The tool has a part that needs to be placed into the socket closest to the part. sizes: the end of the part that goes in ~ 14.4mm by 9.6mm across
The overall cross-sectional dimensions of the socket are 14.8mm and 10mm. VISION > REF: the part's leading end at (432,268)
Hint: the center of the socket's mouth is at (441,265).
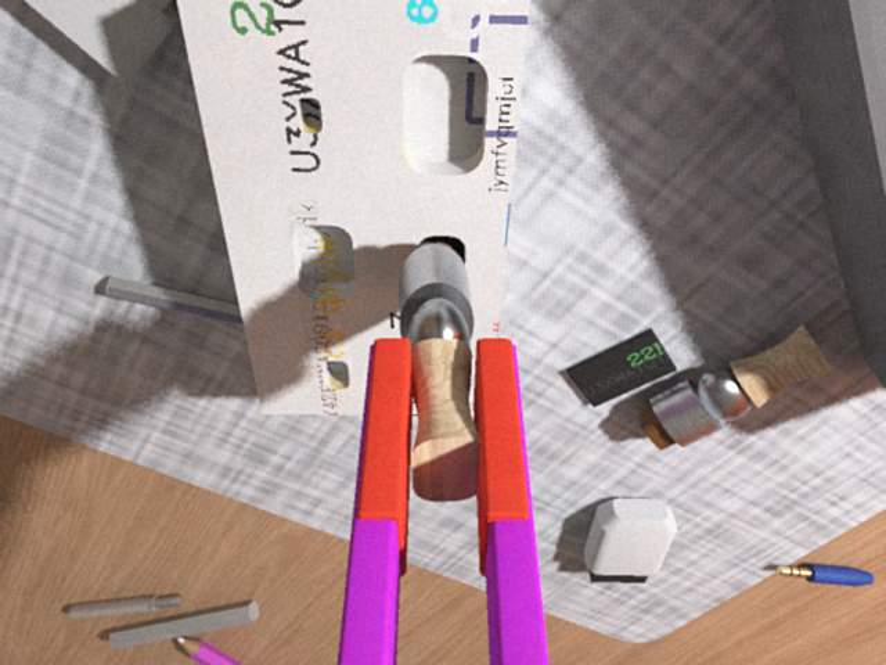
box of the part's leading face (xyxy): [411, 242, 452, 292]
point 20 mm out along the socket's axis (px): (441,316)
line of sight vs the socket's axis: 33°
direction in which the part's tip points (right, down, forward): [-0.06, -0.66, 0.75]
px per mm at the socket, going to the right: 4.2
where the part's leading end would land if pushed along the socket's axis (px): (432,255)
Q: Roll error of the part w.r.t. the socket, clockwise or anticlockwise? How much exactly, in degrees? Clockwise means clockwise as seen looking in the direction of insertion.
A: anticlockwise, 1°
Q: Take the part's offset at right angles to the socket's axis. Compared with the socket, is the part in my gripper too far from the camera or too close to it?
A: It's too close to the camera.
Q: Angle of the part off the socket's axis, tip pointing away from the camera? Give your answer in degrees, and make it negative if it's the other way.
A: -2
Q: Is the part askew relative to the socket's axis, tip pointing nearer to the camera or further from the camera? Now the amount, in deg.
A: nearer, 2°
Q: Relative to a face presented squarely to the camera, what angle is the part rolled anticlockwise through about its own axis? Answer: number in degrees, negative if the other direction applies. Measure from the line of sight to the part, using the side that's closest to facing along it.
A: -3
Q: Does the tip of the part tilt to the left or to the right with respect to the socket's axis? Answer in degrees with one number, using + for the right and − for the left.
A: -3
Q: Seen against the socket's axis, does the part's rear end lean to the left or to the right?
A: right
